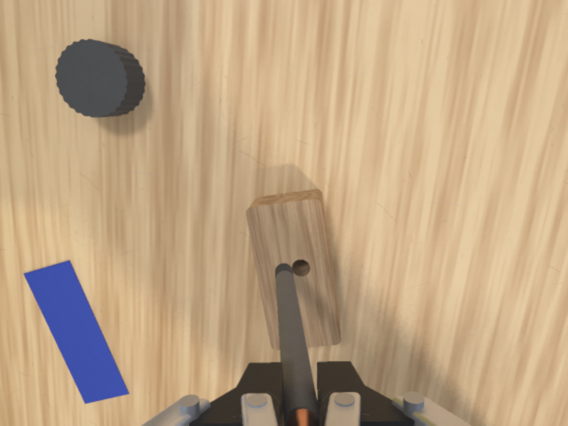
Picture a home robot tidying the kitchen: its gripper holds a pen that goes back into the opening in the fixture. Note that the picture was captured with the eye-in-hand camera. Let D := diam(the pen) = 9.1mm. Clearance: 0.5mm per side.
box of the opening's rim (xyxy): [291, 259, 310, 276]
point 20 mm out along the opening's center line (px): [298, 282]
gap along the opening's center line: 16.3 mm
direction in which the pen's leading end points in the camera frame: [-0.04, -0.19, 0.98]
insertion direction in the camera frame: [0.10, -0.25, 0.96]
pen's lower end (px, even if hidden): [283, 271]

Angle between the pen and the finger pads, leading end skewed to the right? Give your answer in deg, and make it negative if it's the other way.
-4

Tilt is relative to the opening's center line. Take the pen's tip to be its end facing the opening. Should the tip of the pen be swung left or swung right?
It should be swung right.

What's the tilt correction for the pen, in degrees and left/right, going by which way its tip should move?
7° right

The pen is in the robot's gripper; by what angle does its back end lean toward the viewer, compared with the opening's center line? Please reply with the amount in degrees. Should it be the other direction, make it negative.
5

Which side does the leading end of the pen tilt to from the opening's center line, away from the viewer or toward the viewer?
away
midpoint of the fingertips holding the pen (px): [300, 399]
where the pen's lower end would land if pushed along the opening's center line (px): [286, 259]

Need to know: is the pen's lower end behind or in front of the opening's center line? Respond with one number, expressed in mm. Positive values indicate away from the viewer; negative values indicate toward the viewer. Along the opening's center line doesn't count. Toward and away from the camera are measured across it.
-2.8

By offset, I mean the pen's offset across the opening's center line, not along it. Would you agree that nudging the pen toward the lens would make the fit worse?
Yes
